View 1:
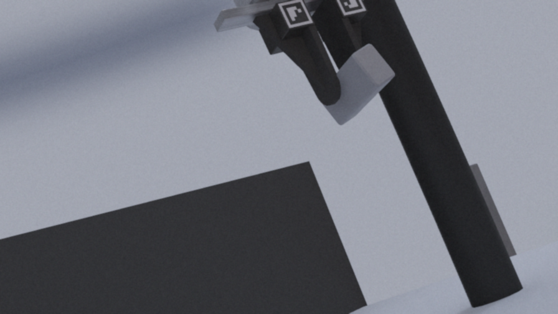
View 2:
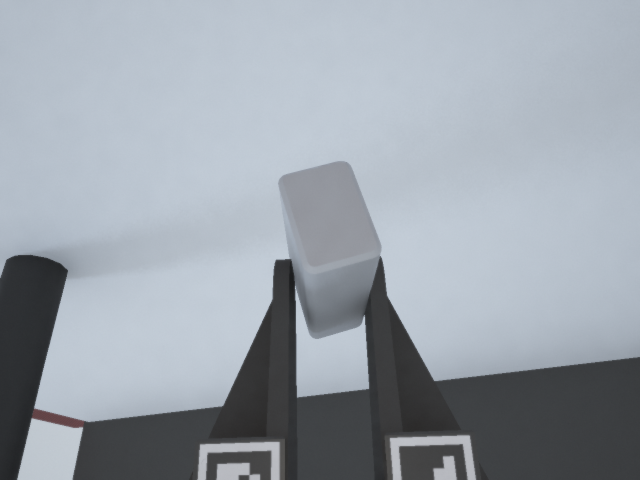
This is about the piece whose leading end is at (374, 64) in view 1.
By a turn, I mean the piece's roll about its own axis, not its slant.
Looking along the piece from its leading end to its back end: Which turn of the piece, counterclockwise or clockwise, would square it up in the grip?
Clockwise
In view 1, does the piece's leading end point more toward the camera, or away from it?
Toward
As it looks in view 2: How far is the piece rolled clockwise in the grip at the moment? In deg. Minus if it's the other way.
-15
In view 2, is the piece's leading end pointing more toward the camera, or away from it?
Toward
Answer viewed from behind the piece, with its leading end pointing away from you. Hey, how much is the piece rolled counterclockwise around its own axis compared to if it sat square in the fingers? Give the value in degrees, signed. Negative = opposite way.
-15
